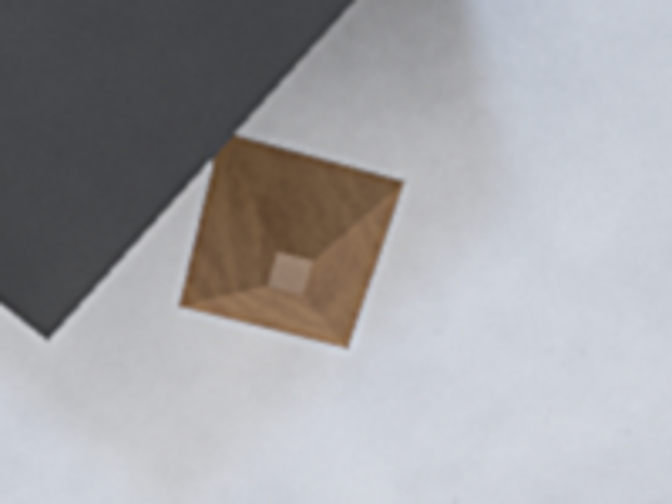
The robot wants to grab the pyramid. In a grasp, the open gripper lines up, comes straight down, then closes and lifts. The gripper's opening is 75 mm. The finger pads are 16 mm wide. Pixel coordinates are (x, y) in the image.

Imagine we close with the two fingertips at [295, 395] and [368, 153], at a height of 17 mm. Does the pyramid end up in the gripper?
No
